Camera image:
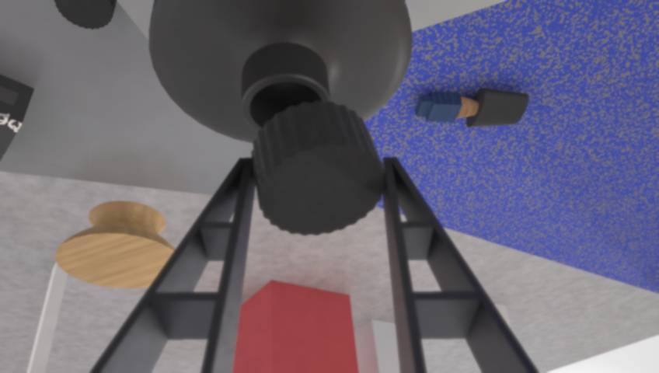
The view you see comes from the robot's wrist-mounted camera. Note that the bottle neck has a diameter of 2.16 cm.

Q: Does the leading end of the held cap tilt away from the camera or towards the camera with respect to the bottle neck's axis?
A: away

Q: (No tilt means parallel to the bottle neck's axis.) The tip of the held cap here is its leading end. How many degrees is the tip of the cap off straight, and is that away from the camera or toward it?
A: 8°, away from the camera

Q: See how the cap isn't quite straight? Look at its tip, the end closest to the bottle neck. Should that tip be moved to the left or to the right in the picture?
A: Right

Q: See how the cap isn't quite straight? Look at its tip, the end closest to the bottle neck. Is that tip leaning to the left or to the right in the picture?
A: Left

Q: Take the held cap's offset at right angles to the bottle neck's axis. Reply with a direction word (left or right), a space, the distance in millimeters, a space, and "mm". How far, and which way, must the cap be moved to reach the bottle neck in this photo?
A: left 5 mm

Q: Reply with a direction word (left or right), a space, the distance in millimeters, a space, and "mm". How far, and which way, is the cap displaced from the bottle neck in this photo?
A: right 5 mm

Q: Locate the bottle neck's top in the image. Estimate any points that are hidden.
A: x=286, y=109

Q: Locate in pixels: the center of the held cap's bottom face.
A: x=311, y=150

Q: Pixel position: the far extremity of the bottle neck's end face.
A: x=289, y=138

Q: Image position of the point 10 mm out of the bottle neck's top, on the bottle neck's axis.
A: x=288, y=141

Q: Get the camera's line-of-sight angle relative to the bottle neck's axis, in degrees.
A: 46

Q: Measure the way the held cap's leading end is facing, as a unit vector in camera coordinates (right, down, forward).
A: [-0.20, -0.72, 0.66]

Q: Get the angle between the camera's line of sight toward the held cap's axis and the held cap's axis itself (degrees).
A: 43

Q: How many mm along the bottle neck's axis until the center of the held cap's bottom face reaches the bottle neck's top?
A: 13 mm

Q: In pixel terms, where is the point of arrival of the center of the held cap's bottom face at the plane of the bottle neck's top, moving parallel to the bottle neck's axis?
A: x=307, y=107
